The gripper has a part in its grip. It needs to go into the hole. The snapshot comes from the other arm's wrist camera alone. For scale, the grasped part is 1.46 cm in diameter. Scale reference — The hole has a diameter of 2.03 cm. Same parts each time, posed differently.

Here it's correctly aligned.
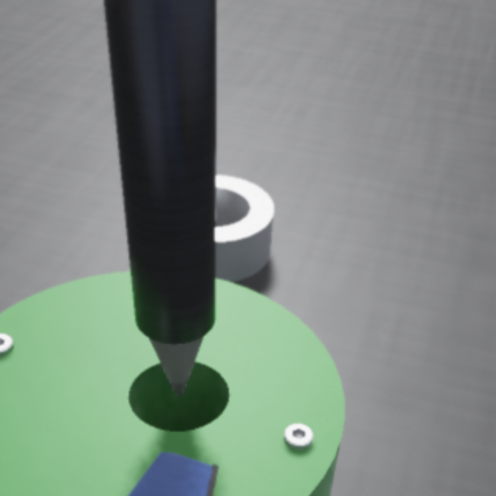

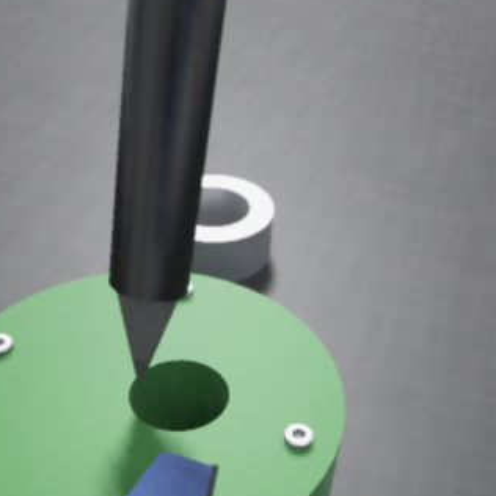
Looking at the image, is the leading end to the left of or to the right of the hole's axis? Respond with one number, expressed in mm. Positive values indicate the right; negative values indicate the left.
-7.5

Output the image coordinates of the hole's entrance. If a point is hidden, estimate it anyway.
(179, 394)

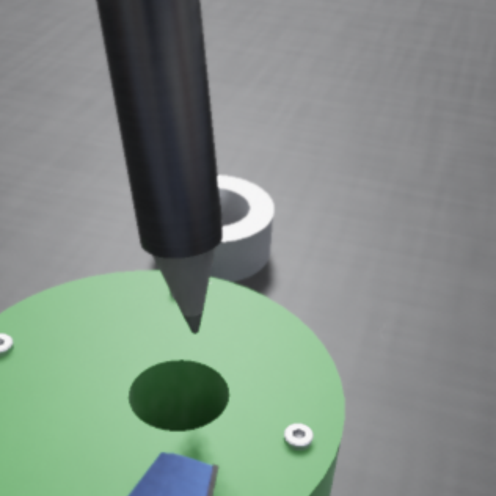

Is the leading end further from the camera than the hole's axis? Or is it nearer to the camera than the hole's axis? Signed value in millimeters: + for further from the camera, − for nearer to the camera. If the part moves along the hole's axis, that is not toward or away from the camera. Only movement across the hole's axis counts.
3.0

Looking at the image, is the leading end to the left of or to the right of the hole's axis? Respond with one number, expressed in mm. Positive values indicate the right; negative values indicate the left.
3.6

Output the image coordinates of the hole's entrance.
(179, 394)

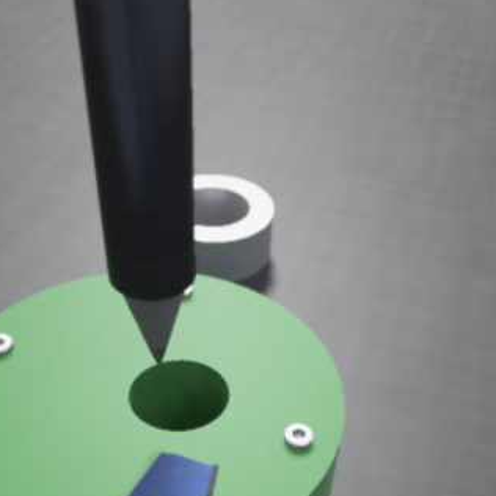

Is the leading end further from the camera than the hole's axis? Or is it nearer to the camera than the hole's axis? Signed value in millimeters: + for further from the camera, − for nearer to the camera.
-2.9

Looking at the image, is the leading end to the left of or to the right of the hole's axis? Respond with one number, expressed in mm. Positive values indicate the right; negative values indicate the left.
-3.5

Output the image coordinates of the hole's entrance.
(179, 394)

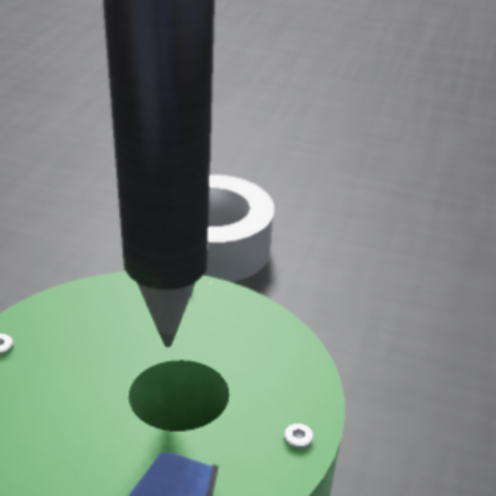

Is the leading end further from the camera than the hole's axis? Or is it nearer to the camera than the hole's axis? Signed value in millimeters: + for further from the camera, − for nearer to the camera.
3.2

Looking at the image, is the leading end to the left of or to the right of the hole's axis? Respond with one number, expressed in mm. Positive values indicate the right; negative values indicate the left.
-1.7

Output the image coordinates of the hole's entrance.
(179, 394)

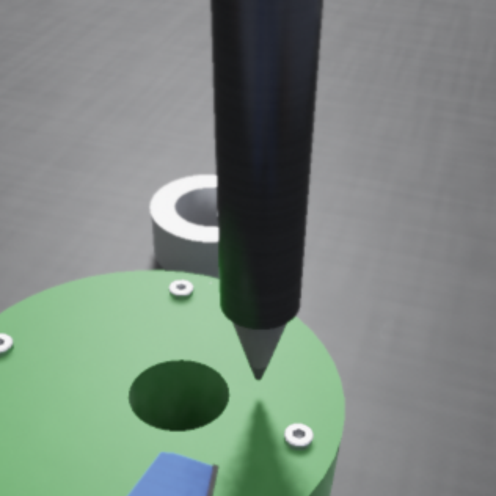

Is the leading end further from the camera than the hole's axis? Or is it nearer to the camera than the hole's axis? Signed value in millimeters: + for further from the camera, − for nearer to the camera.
1.3

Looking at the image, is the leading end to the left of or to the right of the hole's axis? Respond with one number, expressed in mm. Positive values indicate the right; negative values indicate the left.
15.8

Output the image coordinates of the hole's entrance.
(179, 394)

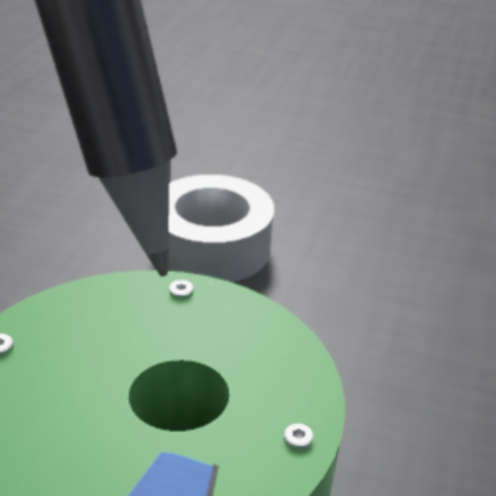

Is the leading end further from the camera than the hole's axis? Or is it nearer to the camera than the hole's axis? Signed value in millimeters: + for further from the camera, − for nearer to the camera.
0.9

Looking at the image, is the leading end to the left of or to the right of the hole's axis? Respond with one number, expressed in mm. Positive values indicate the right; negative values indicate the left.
-1.7

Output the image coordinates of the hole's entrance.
(179, 394)

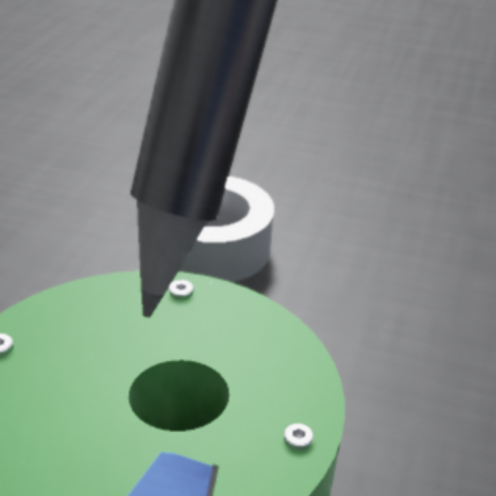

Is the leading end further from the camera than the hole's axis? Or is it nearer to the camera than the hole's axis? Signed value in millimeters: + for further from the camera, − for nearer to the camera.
-4.0

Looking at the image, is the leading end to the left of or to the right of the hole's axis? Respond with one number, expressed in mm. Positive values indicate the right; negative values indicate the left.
-5.1

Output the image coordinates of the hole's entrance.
(179, 394)
